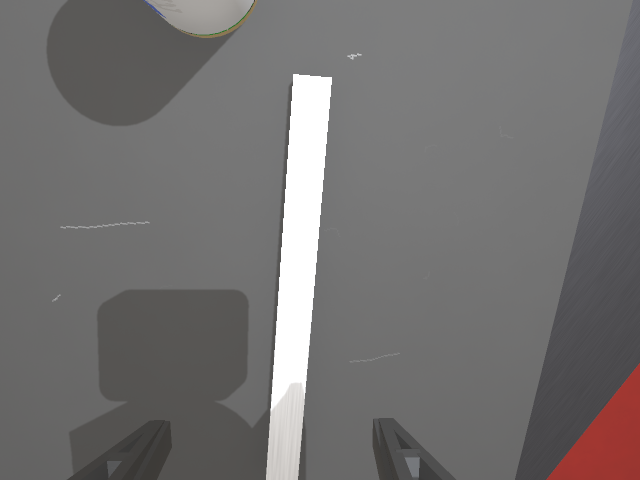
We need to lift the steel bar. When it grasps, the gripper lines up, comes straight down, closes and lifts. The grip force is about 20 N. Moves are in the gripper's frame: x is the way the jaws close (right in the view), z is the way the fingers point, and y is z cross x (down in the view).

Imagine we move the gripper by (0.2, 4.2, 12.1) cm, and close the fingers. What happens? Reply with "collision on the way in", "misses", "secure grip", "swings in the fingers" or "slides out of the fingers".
secure grip
